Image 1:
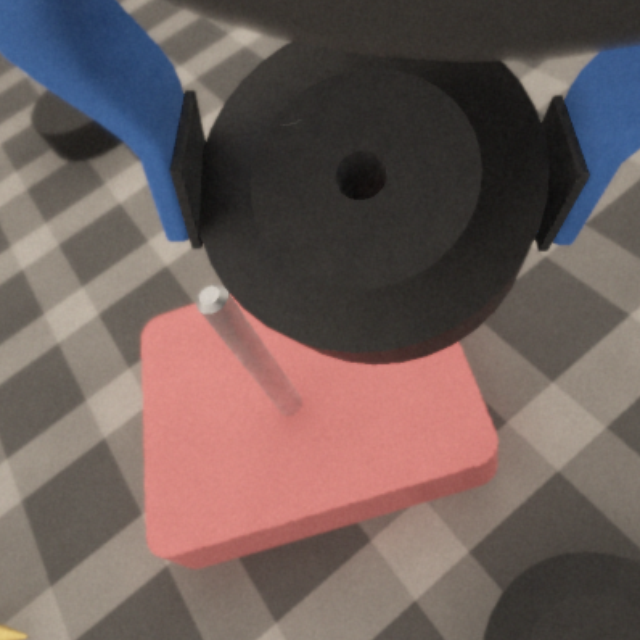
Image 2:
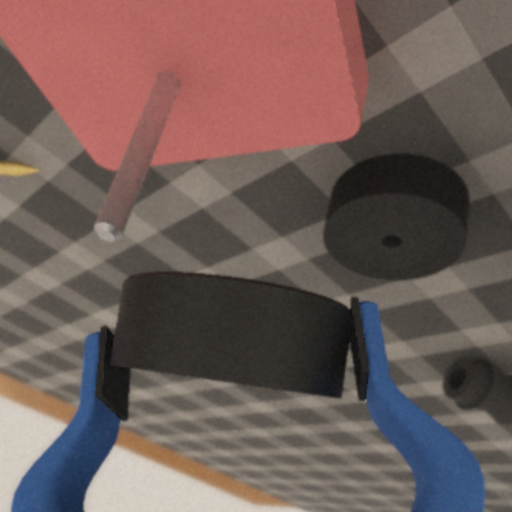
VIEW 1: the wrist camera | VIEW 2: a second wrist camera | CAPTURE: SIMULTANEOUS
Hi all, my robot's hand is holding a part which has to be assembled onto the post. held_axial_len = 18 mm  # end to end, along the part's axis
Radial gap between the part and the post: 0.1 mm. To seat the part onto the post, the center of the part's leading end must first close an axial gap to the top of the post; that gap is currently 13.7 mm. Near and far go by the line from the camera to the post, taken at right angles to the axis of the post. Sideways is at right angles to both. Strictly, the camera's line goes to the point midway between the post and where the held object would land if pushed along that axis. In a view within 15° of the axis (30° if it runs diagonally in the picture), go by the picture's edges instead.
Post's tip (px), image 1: [209, 295]
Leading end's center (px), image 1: [378, 219]
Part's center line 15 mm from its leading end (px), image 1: [364, 184]
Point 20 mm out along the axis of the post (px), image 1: [162, 232]
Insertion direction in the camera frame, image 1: [0.24, 0.53, 0.81]
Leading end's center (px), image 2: [237, 298]
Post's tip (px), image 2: [106, 236]
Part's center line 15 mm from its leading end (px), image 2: [227, 366]
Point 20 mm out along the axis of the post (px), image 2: [78, 305]
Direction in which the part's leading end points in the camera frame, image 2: [0.15, -0.99, 0.05]
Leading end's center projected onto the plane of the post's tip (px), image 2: [251, 248]
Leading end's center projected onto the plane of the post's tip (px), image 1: [390, 266]
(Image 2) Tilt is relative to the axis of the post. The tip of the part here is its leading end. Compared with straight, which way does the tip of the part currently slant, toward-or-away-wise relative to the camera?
Toward the camera
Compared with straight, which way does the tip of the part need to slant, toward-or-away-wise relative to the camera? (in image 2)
Away from the camera
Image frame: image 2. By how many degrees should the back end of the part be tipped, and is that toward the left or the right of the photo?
10°, toward the left.
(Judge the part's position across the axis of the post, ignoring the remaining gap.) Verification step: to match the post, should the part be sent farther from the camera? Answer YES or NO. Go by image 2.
YES
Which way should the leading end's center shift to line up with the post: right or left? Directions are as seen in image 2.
Left
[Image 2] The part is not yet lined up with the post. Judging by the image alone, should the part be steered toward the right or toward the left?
Toward the left
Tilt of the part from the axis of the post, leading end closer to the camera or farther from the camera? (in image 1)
Farther
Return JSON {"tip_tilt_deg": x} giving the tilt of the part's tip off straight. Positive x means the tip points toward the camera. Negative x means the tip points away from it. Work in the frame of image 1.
{"tip_tilt_deg": -20}
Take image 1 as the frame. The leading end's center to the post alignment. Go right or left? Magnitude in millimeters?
Left, 34.1 mm
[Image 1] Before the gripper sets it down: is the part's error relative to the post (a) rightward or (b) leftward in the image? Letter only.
a
